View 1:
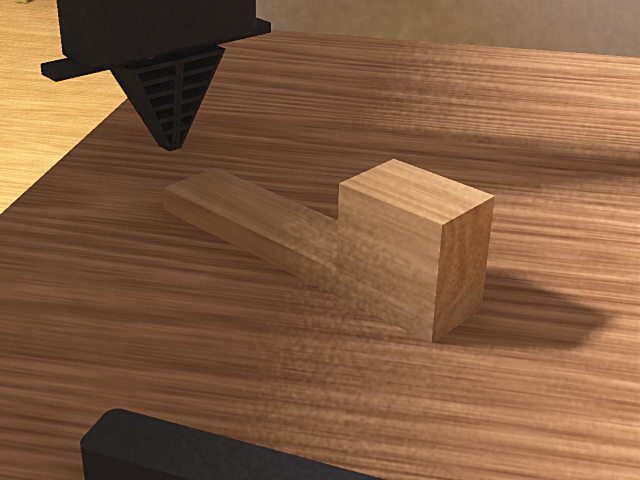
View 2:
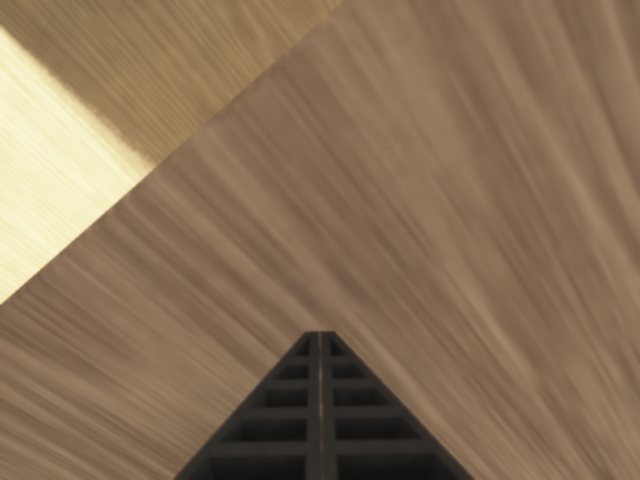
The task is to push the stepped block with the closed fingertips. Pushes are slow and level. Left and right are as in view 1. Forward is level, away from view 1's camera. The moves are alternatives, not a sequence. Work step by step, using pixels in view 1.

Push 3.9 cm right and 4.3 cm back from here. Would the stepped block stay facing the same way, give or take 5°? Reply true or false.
Center of mass: (358, 239)
Path: (170, 147) to (236, 182)
Looking along the push, its line passes 1.1 cm left of the center of mass.
The fingertip meets that side 55° from head-on, so it slides along it, and the force ends up near the center of mass.
Answer: true

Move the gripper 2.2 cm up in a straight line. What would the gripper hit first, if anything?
Path of the gripper's tip: (170, 147) to (167, 108)
Height above the table: 0.6 cm to 2.8 cm
Nothing is in the way.
Answer: Nothing

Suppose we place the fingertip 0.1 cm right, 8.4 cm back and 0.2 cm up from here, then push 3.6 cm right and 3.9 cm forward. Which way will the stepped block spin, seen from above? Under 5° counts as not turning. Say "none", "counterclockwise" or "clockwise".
Center of mass: (358, 239)
Path: (147, 215) to (234, 180)
Looking along the push, its line passes 9.4 cm left of the center of mass.
Pushing on the left turns it clockwise.
Answer: clockwise
